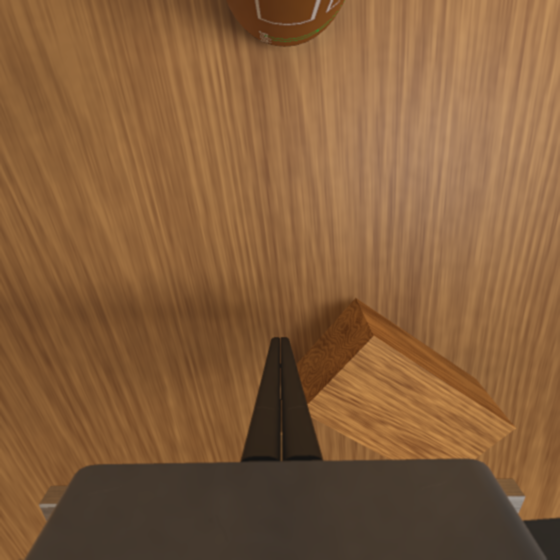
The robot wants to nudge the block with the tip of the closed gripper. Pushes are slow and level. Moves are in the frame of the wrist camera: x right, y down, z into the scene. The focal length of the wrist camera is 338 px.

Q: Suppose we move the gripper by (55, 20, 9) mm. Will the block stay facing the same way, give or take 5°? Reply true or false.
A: false

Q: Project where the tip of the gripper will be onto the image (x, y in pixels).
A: (382, 374)

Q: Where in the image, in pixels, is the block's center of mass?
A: (398, 393)

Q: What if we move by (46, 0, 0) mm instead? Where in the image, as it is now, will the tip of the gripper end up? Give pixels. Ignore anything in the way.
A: (371, 339)

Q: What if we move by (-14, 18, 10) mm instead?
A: (254, 370)

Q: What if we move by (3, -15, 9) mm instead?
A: (285, 308)

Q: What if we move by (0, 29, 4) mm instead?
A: (280, 393)
